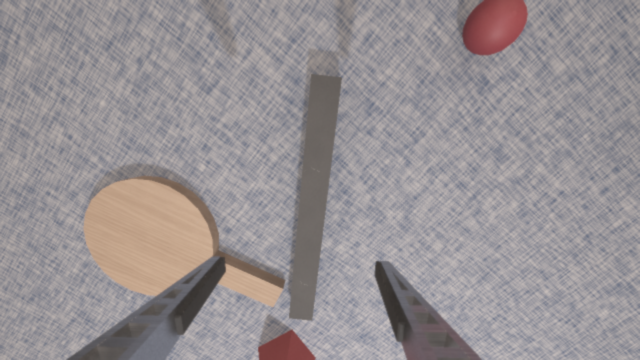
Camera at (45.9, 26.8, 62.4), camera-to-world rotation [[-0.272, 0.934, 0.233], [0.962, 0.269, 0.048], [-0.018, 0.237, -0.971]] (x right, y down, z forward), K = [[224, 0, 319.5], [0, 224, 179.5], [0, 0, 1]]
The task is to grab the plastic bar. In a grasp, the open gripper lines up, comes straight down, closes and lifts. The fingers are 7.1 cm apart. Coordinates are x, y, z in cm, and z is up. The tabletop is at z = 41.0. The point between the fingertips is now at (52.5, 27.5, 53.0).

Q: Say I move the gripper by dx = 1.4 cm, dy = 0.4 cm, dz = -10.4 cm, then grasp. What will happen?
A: It's held firmly, and lifts cleanly.
